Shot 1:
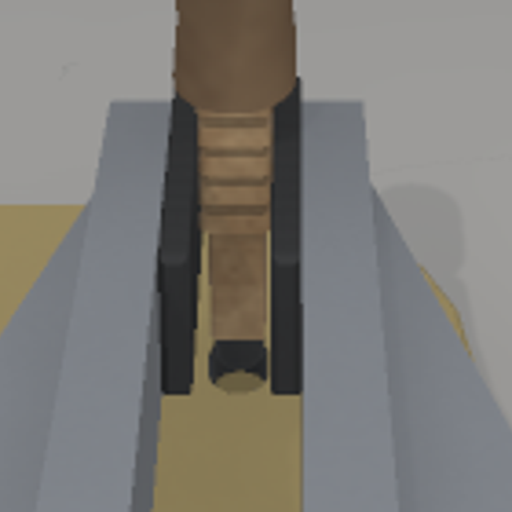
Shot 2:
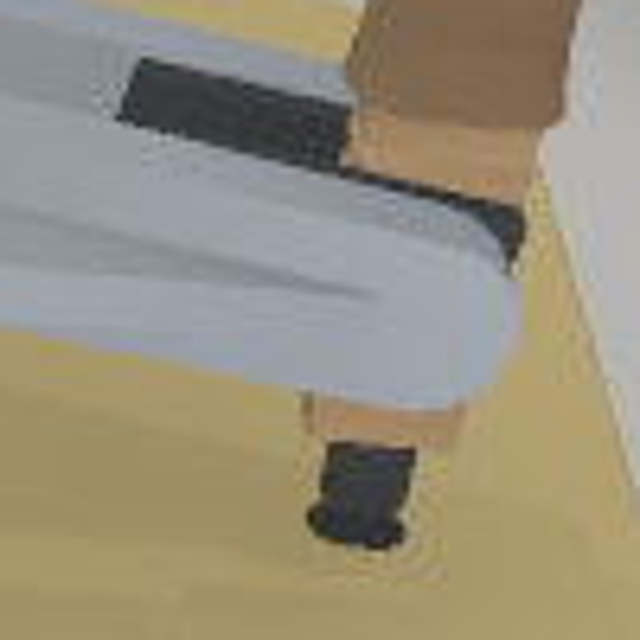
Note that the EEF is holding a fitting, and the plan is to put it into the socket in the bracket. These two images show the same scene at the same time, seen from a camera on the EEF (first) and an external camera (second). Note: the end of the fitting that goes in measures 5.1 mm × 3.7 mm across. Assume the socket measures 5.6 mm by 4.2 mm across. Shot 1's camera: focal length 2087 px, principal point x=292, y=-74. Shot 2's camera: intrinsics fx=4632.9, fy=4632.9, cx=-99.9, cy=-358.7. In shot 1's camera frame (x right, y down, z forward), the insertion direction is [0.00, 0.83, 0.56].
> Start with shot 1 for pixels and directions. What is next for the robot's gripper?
It's lined up and straight, so push it straight in.

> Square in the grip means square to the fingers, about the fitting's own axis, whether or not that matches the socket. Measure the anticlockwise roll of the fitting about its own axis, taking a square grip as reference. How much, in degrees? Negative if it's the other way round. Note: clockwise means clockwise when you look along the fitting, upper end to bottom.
0
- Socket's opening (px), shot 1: x=238, y=363
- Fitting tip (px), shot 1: x=240, y=344
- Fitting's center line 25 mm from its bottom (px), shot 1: x=235, y=77
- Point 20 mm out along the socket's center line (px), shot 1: x=234, y=157
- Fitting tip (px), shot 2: x=361, y=496
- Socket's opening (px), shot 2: x=356, y=524
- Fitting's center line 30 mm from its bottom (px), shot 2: x=465, y=40
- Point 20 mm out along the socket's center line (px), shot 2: x=423, y=227
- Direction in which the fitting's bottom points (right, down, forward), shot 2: [-0.15, 0.90, 0.41]
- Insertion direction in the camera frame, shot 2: [-0.15, 0.90, 0.41]
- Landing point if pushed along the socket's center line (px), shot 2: x=354, y=525
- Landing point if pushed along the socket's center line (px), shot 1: x=240, y=364
